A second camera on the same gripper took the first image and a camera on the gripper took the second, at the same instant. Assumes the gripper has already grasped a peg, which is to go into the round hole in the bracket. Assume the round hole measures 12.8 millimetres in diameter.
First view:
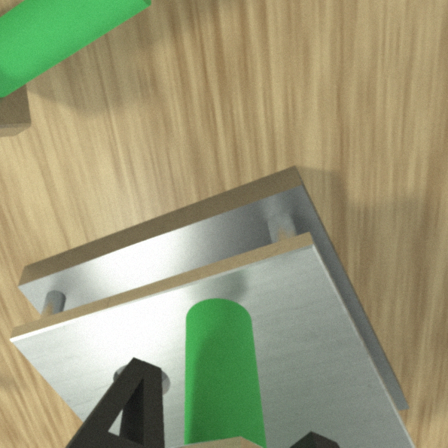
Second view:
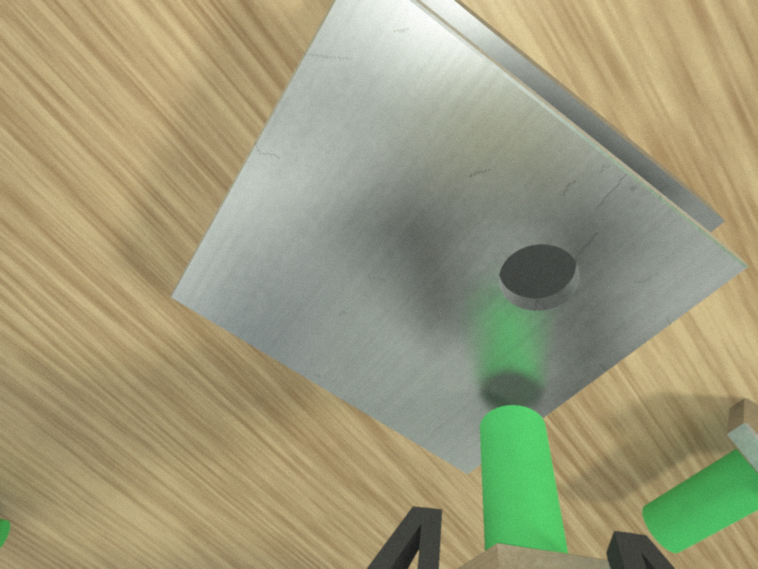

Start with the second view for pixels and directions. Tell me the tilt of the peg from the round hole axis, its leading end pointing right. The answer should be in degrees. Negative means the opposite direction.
-1.4
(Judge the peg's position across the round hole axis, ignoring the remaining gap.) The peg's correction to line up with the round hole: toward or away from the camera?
Toward
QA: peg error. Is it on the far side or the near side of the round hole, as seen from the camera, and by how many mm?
Far side, 29 mm
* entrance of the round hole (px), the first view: (141, 381)
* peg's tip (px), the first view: (218, 321)
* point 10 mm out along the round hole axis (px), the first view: (138, 423)
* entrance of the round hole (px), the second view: (538, 278)
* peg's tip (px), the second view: (512, 428)
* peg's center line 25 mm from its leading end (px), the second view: (526, 557)
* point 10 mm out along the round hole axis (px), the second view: (545, 314)
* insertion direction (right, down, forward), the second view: [0.15, -0.53, 0.83]
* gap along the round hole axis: 5 mm
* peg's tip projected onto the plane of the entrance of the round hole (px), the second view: (511, 409)
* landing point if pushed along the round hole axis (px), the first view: (216, 302)
